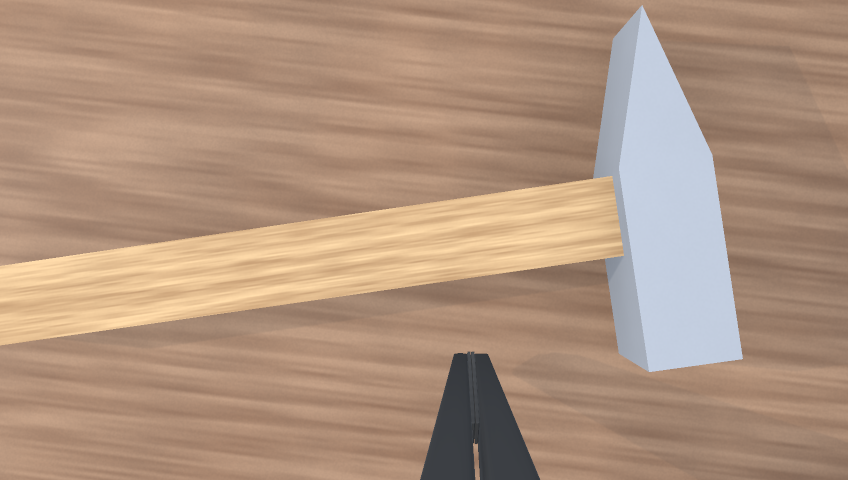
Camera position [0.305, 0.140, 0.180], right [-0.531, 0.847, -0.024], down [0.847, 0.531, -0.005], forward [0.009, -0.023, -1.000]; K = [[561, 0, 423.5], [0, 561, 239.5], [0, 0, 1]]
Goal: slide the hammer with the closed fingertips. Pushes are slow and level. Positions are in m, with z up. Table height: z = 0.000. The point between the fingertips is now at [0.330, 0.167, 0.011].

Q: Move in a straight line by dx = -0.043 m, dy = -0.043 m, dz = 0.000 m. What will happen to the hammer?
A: It slides, and turns clockwise by about 30° (seen from above).

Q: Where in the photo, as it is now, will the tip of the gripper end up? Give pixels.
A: [424, 165]

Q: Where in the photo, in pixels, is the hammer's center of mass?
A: [614, 226]

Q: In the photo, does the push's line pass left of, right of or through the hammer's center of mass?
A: Left of it

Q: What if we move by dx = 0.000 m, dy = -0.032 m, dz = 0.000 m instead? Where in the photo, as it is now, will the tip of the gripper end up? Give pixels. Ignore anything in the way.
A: [379, 304]

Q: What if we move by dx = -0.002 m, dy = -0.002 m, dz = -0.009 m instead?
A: [467, 346]

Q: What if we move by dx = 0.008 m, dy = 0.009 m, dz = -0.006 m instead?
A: [479, 395]
